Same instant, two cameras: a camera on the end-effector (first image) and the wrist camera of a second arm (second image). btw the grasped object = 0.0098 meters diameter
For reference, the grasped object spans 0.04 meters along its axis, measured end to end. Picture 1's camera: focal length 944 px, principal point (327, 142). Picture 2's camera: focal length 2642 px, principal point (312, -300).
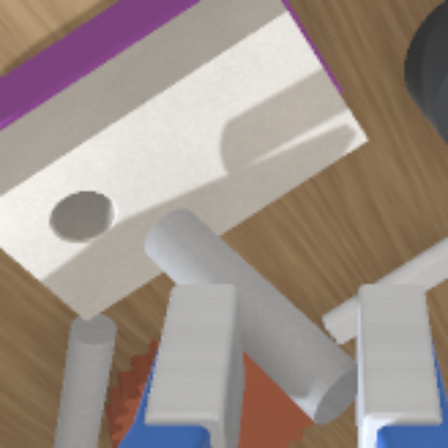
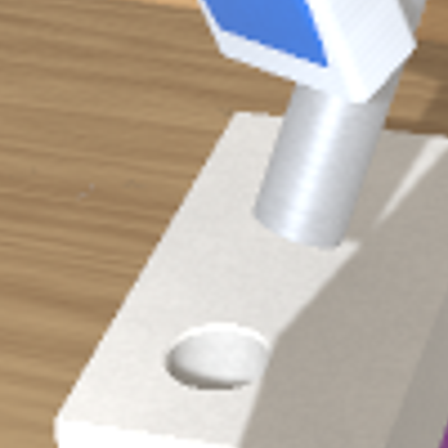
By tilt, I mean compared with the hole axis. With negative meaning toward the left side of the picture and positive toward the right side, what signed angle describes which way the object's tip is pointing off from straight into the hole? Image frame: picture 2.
-20°

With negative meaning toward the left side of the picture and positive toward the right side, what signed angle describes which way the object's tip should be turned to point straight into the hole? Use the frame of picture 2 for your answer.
+20°

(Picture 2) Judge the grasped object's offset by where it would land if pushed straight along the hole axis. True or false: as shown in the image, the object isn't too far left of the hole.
True

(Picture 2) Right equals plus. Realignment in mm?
-8 mm

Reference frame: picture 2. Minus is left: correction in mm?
-8 mm

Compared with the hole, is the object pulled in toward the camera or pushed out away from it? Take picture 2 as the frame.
Pushed out

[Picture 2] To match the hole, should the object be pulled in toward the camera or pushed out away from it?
Pulled in

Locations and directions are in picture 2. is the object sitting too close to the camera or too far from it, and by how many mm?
too far from the camera, 9 mm

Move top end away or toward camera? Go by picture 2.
toward
